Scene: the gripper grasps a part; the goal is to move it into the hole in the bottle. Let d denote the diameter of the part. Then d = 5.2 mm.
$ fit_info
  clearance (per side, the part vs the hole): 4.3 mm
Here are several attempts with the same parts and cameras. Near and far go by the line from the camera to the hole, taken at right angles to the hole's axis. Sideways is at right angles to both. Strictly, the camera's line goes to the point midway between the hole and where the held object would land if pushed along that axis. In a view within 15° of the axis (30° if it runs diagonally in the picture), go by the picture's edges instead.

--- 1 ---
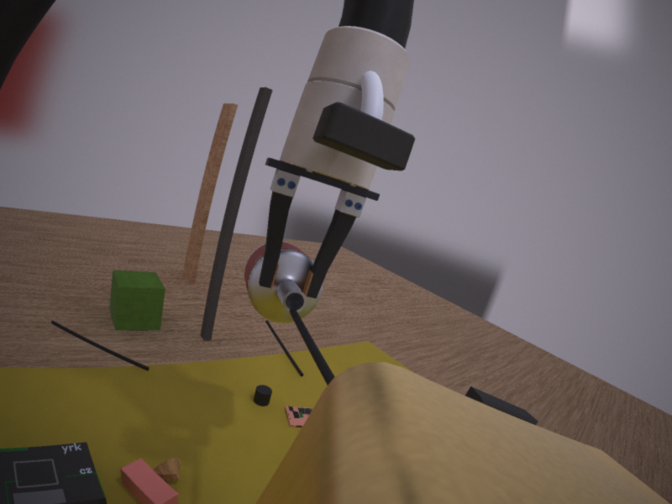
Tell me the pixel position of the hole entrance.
[294, 301]
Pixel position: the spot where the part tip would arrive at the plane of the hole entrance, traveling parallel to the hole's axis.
[290, 307]
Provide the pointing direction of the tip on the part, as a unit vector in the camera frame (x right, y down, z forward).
[-0.30, -0.18, 0.94]

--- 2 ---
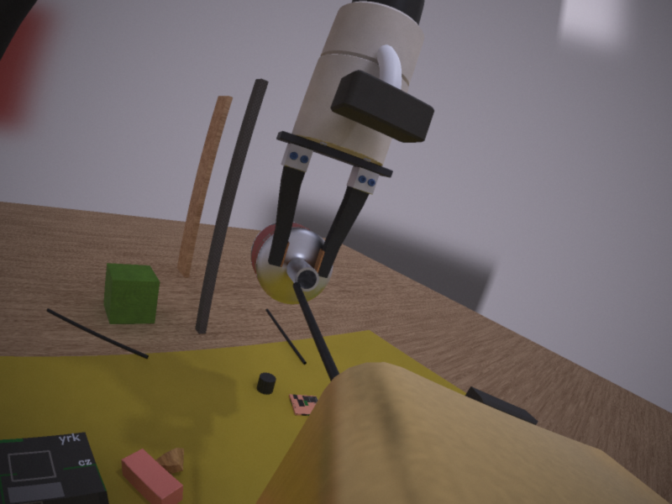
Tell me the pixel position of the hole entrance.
[307, 279]
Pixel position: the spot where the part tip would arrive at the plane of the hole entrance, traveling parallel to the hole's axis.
[295, 284]
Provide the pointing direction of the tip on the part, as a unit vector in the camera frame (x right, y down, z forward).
[-0.28, -0.33, 0.90]

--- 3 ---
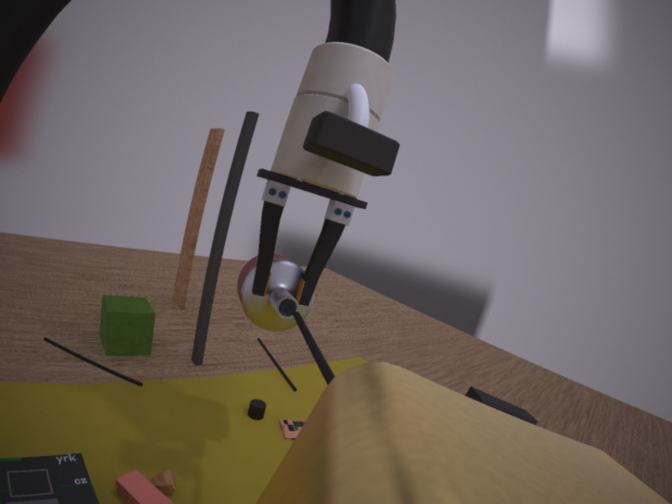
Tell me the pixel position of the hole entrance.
[287, 307]
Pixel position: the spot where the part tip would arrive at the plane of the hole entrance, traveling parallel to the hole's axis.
[292, 310]
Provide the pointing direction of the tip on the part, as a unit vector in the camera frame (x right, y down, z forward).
[-0.28, -0.16, 0.95]

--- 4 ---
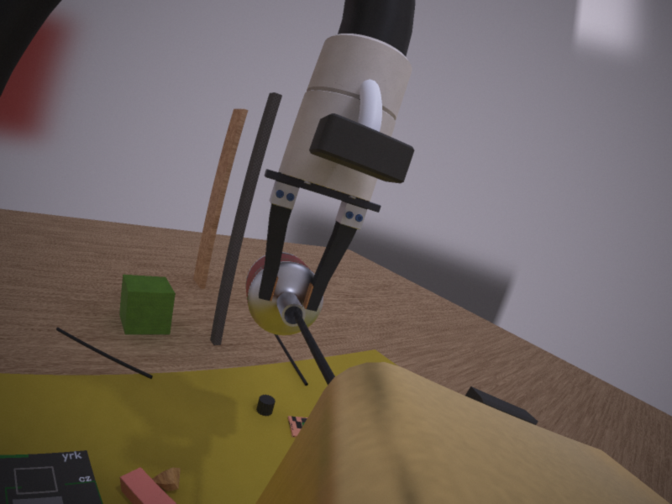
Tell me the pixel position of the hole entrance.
[293, 315]
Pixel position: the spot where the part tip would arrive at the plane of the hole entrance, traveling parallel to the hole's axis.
[296, 313]
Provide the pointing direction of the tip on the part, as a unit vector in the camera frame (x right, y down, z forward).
[-0.28, -0.15, 0.95]

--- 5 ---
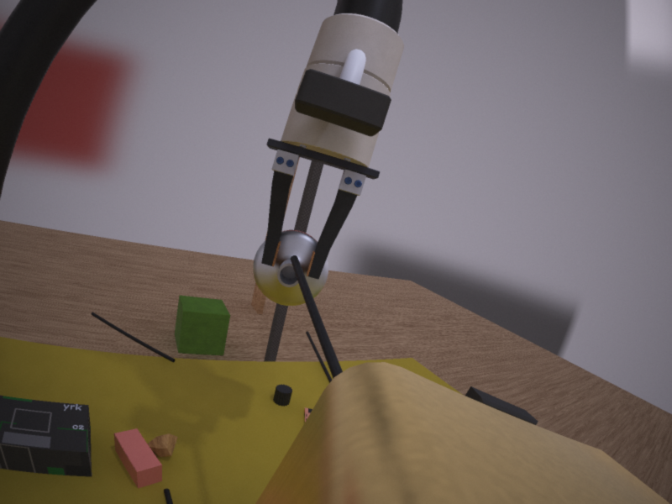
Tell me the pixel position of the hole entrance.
[289, 275]
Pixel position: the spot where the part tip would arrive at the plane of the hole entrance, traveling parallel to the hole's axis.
[294, 255]
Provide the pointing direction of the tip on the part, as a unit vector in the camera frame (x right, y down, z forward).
[-0.29, -0.48, 0.83]

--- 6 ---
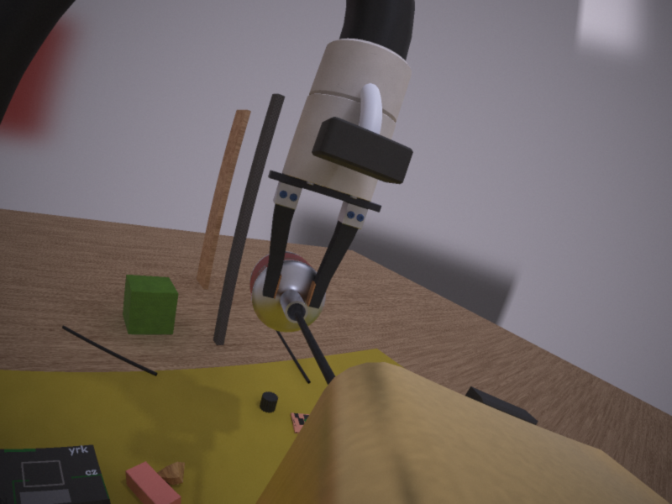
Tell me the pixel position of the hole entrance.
[296, 312]
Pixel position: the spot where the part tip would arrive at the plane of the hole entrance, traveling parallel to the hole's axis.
[295, 310]
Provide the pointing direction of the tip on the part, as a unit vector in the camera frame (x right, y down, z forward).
[-0.27, -0.15, 0.95]

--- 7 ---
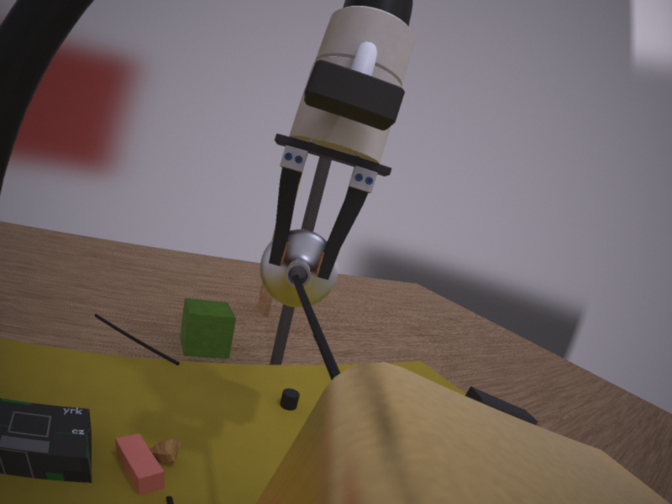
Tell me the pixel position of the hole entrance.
[297, 275]
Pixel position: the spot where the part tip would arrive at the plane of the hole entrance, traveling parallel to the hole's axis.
[296, 276]
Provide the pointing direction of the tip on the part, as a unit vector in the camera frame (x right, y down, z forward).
[-0.28, -0.37, 0.88]

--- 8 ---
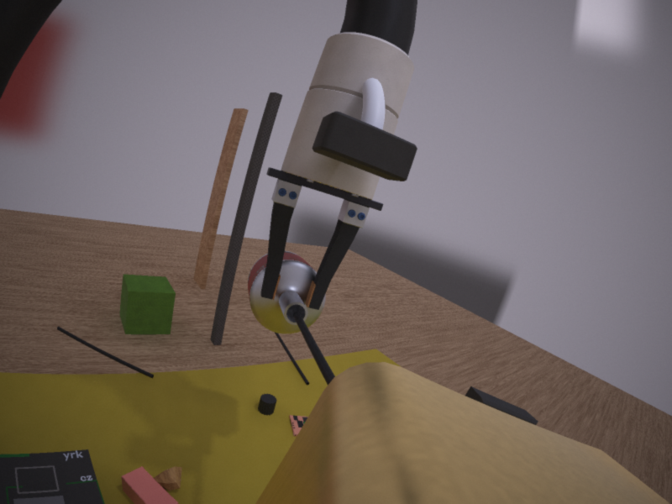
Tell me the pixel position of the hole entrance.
[296, 313]
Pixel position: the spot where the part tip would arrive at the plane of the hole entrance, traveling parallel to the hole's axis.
[296, 313]
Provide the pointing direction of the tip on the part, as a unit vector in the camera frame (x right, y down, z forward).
[-0.28, -0.16, 0.95]
